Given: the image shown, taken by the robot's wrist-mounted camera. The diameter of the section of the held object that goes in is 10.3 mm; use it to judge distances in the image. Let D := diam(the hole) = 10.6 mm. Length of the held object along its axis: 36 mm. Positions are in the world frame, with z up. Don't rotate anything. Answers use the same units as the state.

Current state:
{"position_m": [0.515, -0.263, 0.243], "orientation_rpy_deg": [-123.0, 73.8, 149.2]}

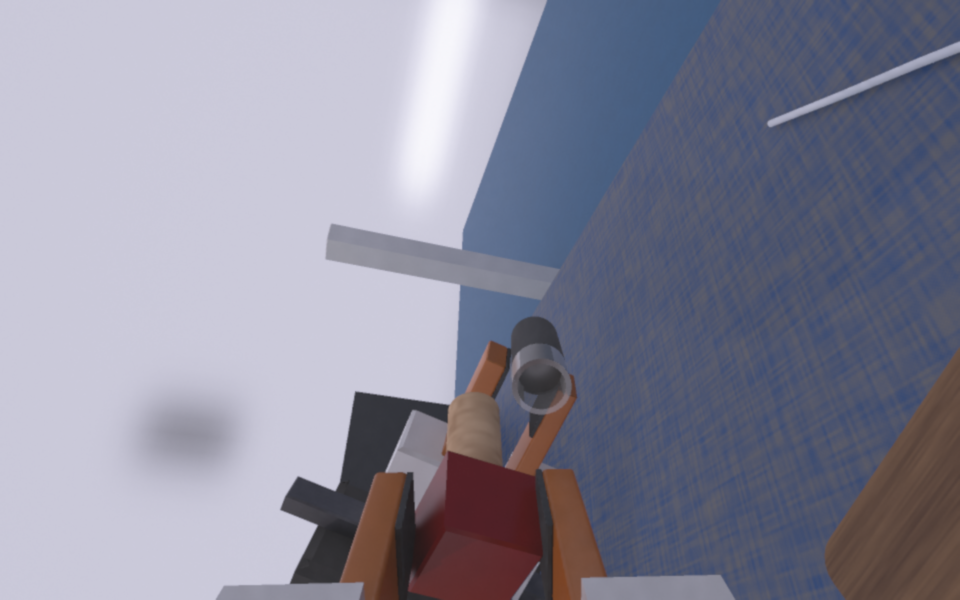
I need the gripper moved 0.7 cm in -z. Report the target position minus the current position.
[0.000, 0.000, -0.007]
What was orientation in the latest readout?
[-123.0, 73.8, 149.2]
